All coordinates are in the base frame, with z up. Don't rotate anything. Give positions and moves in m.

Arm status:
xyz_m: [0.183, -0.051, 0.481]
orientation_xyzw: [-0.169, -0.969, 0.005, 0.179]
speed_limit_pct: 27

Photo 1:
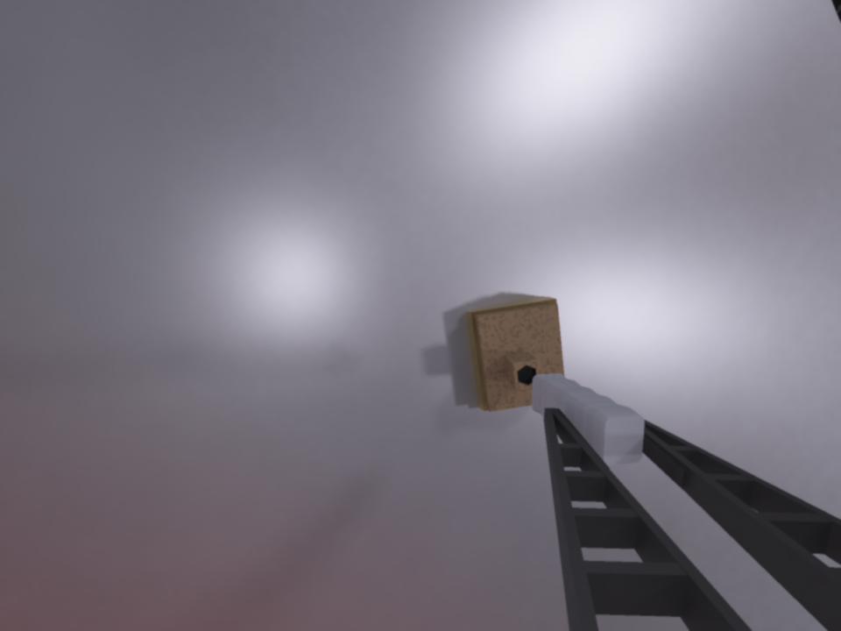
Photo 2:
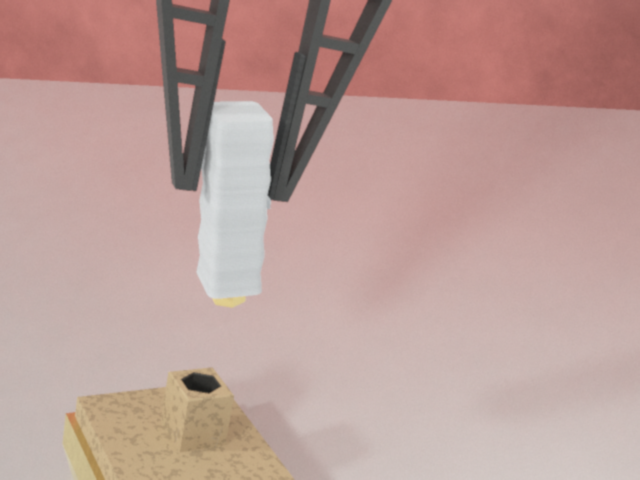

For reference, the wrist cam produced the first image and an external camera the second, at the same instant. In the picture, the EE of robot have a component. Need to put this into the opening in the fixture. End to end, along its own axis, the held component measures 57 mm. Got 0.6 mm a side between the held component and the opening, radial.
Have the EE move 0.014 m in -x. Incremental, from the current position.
[-0.014, 0.000, 0.000]
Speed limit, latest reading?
27%
